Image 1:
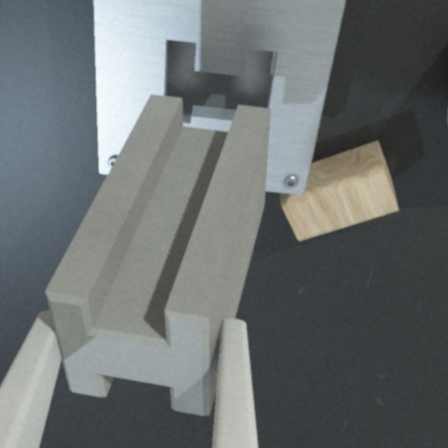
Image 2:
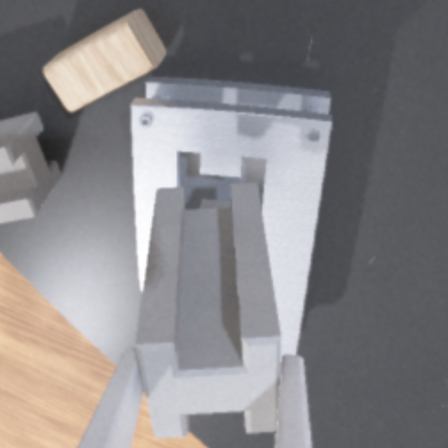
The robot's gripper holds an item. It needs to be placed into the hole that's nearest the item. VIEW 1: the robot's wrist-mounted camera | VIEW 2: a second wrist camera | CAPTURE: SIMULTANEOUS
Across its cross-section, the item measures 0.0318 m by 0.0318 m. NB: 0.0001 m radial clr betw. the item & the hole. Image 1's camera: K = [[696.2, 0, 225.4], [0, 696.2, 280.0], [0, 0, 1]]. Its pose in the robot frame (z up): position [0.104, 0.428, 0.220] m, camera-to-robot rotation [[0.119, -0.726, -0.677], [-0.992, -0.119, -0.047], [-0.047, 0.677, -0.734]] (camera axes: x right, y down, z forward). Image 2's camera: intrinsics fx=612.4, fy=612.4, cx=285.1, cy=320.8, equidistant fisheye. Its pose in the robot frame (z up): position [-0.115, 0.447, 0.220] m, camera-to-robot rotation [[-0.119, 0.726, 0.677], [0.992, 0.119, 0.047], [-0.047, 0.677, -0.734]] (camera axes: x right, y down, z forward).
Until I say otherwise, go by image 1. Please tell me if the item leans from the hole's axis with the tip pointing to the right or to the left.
right
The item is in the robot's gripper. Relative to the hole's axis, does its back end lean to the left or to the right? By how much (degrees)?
9° left
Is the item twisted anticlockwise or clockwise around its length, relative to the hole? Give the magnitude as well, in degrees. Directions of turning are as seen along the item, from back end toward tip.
4° anticlockwise
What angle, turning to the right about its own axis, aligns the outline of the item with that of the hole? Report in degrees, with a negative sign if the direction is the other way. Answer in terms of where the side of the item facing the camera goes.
4
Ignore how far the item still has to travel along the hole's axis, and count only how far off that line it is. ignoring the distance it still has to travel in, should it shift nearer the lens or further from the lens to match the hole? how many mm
nearer the lens, 3 mm
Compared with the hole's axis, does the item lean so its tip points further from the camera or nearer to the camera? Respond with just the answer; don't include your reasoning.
nearer
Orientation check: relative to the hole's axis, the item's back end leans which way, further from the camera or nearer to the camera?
further
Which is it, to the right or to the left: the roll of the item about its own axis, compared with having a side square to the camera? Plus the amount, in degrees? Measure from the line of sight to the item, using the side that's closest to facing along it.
17° left
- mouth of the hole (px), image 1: (217,96)
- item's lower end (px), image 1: (211,150)
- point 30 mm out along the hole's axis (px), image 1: (210,150)
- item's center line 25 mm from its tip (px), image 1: (189,206)
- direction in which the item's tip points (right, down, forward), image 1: [0.20, -0.70, 0.69]
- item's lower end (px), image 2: (209,226)
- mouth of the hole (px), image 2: (219,193)
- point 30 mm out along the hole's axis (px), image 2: (207,240)
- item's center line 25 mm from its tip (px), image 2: (209,270)
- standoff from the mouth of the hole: 26 mm
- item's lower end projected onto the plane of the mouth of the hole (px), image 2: (219,187)
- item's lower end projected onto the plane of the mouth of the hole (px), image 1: (216,104)
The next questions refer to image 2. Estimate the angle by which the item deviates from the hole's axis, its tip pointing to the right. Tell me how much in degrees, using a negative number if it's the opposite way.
-8
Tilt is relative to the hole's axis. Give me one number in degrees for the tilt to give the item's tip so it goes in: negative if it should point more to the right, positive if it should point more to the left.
-8°
